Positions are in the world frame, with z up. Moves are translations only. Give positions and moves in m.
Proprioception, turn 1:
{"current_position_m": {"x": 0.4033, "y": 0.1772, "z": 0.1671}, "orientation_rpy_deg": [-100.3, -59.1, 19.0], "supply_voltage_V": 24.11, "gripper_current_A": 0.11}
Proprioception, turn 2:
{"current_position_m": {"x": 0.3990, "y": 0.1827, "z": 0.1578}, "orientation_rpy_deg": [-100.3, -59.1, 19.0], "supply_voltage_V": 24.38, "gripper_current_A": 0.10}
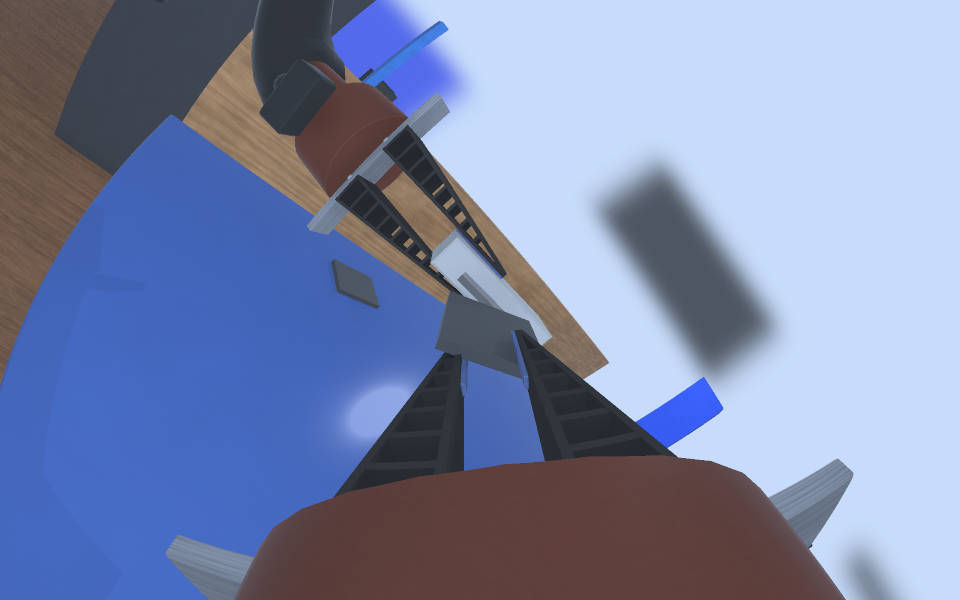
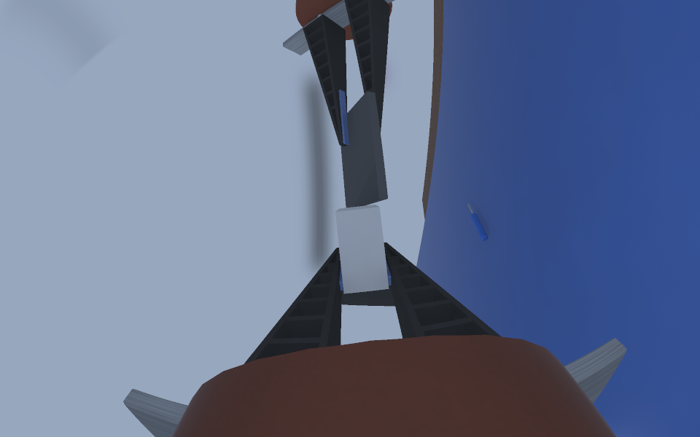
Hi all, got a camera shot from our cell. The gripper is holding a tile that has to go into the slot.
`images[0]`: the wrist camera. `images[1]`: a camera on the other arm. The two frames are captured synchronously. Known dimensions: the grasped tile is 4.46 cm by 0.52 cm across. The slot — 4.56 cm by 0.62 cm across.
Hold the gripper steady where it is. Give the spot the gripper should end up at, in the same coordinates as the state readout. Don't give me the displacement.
{"x": 0.3990, "y": 0.1827, "z": 0.1578}
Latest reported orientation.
[-100.3, -59.1, 19.0]
